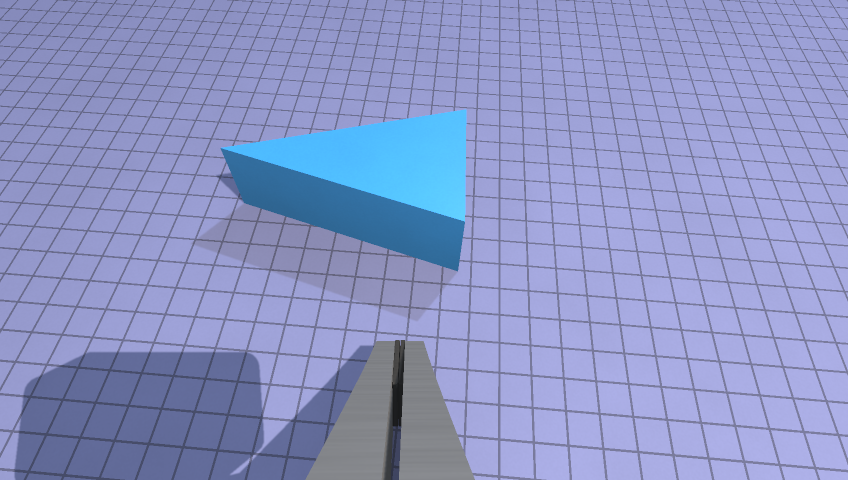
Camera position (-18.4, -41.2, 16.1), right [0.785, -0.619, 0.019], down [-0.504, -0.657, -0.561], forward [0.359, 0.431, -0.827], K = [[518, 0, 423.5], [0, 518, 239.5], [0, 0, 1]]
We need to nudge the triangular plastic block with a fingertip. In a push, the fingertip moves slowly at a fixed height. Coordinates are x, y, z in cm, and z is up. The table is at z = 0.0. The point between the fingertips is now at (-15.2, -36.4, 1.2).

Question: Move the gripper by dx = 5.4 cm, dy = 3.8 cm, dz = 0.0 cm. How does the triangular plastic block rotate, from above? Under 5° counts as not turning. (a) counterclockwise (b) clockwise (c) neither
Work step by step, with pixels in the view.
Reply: The push goes from (400, 359) to (456, 195).
In the view, it goes mostly up.
The center of mass is at (385, 185). Projected to the push's height, it's at (385, 190).
The push's line passes right of the center of mass.
Pushing up, right of the center of mass, turns it counterclockwise.
Answer: a

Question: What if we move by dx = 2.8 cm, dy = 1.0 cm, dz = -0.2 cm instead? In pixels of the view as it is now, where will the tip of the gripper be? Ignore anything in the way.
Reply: (449, 288)
